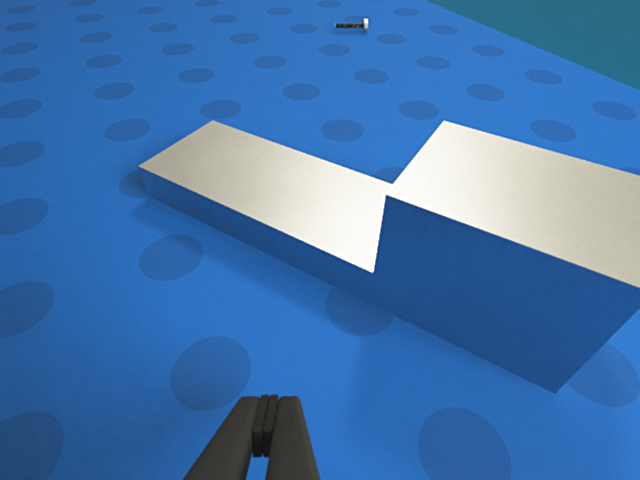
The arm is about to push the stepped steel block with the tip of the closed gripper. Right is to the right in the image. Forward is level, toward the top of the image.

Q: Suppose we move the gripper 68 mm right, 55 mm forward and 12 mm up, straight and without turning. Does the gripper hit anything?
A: Yes.

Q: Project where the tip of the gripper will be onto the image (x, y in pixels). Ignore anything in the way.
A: (503, 211)

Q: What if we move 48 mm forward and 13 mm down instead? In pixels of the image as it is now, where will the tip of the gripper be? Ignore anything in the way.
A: (285, 279)

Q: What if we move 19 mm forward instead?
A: (276, 334)
